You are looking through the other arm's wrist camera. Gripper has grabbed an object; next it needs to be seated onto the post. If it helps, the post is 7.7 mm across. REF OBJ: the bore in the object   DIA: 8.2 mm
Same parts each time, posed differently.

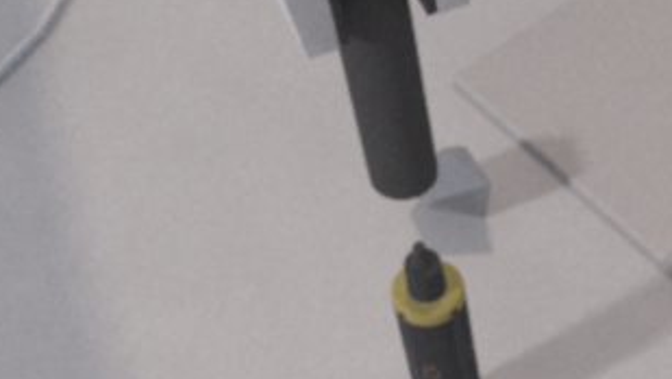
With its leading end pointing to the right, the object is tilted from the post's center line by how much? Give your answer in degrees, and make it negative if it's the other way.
0

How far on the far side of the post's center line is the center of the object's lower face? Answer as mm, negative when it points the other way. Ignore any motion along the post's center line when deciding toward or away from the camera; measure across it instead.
0
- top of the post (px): (418, 246)

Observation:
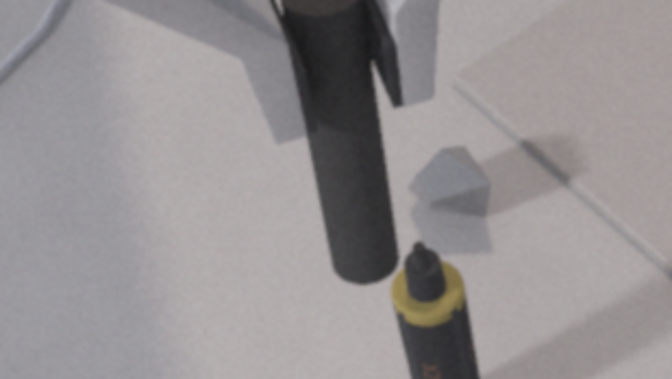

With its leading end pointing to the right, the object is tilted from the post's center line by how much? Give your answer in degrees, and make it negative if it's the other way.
-3

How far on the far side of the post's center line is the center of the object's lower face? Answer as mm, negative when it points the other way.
-6
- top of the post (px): (418, 246)

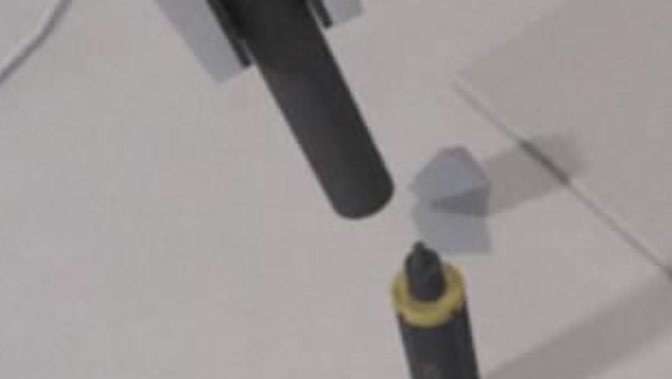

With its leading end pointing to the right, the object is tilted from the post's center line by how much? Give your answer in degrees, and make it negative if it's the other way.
+10

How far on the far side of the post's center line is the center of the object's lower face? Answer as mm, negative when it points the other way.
+6
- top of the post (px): (418, 246)

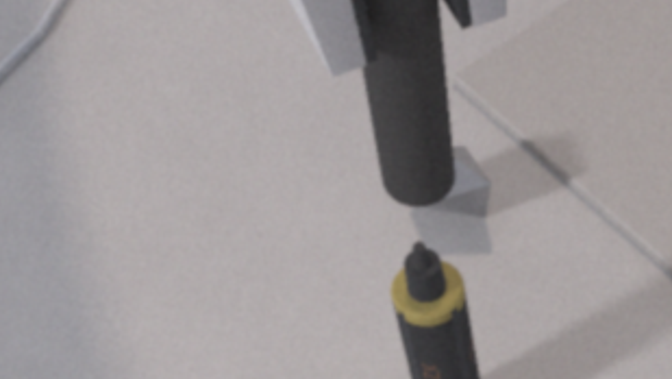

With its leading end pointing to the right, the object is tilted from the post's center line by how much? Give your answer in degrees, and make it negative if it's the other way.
-2

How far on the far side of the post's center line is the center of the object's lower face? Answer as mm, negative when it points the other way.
-10
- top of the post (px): (418, 246)

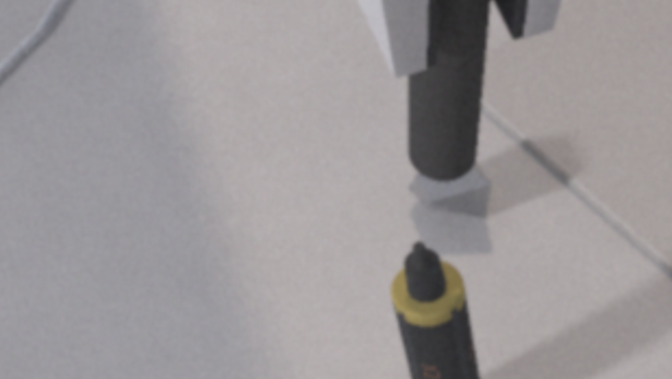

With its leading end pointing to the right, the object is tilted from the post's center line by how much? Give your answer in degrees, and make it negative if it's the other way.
-6

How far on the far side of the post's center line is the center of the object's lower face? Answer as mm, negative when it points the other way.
+3
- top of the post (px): (418, 246)

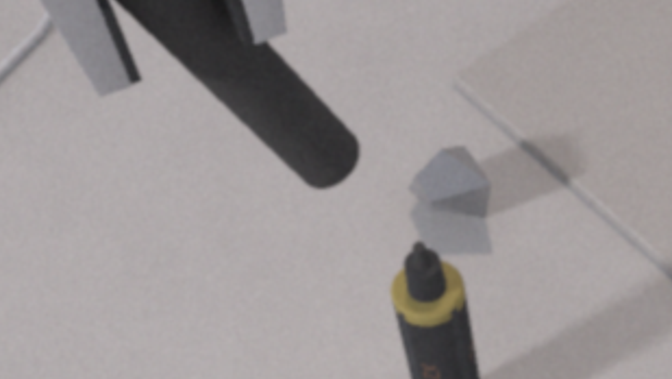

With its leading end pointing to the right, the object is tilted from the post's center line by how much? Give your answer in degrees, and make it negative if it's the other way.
+21

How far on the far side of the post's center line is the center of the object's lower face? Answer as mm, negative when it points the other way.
+6
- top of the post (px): (418, 246)

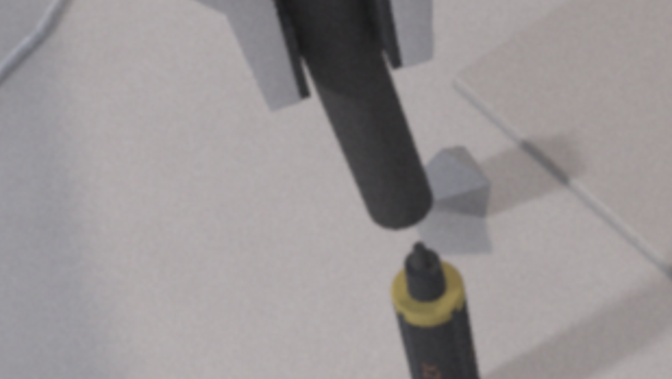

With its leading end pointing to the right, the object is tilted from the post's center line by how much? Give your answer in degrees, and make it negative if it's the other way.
+6

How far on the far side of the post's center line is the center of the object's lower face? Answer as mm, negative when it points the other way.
+1
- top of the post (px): (418, 246)
